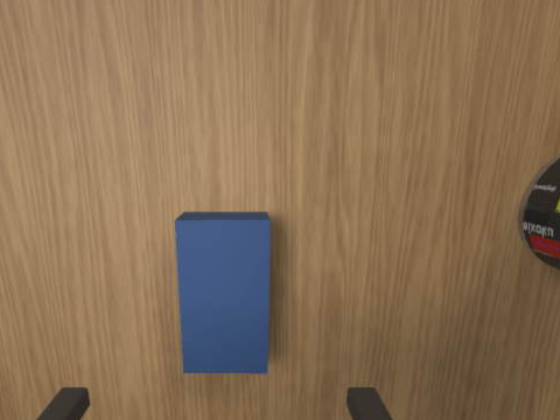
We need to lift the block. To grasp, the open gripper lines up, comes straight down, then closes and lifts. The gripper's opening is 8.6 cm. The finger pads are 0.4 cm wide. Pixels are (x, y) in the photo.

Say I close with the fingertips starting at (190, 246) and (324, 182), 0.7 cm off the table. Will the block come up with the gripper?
No.
